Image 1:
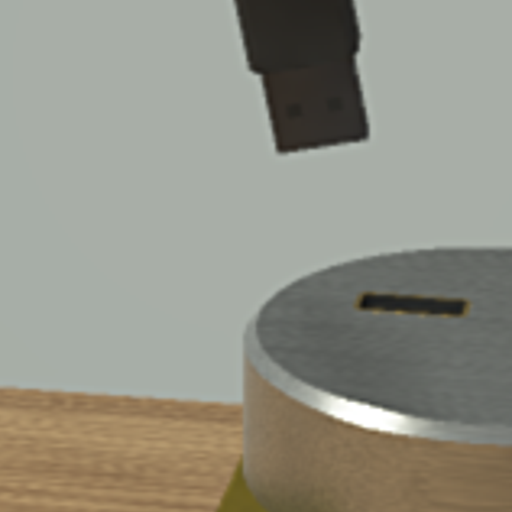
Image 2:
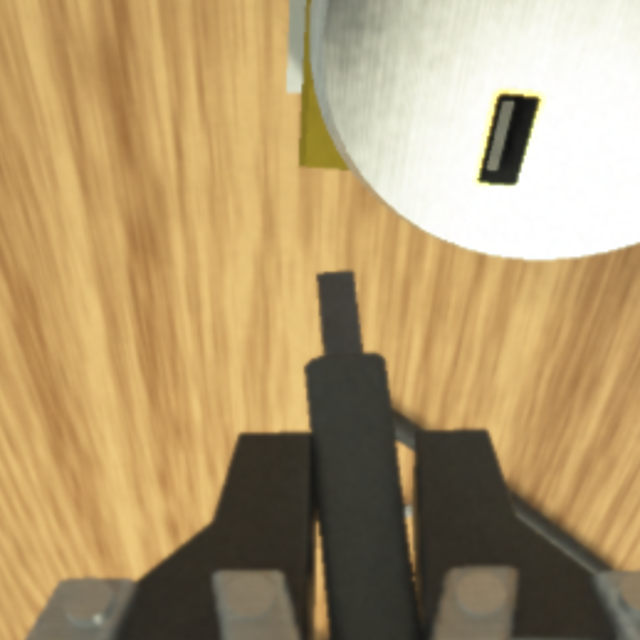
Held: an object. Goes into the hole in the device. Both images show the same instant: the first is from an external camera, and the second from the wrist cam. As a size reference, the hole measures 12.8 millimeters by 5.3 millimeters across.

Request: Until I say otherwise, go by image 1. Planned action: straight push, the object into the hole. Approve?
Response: No. Tilt the object's rear end 11° to the right and 5° away from the viewer, pivoting on its tip. Turn it 6° clockwise, as seen from its rear end. Shift the object 11.6 mm to the right and 21.6 mm toward the viewer. Then push it straight in.
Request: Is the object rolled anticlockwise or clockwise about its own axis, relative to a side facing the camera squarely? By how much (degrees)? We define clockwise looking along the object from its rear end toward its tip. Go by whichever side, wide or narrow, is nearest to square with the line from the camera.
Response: Clockwise, 7°
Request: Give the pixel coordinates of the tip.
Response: (323, 141)
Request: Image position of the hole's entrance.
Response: (412, 304)
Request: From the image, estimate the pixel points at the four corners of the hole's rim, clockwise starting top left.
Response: (363, 293), (467, 301), (462, 316), (357, 308)
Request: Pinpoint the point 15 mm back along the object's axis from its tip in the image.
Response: (301, 34)
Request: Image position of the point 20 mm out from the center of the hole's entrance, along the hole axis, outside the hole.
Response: (416, 148)
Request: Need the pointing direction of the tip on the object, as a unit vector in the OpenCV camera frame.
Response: [0.19, 0.92, 0.34]
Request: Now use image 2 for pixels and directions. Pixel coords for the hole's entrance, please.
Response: (507, 141)
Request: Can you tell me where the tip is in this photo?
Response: (336, 299)
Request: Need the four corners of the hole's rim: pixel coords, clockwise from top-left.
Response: (497, 92), (542, 95), (517, 186), (476, 183)
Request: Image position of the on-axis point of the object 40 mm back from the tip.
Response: (369, 606)
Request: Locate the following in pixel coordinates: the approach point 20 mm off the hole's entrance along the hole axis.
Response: (524, 254)
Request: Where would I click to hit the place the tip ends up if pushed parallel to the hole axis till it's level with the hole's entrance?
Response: (336, 224)
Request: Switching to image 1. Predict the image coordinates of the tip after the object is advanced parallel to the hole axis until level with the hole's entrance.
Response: (322, 244)
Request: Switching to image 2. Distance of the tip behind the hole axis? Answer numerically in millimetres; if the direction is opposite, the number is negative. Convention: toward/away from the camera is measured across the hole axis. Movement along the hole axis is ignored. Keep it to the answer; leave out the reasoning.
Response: +10.2
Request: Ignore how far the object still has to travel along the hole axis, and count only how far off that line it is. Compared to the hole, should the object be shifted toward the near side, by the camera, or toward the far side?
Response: Toward the near side, 10.2 mm.
